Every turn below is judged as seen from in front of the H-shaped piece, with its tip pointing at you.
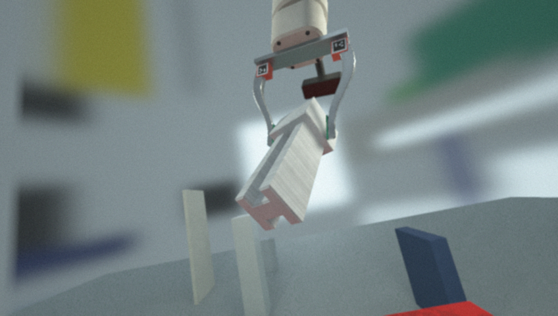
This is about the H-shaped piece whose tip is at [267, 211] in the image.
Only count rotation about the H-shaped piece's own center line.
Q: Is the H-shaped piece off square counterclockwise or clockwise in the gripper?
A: Counterclockwise

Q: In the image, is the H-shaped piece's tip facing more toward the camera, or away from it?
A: Toward
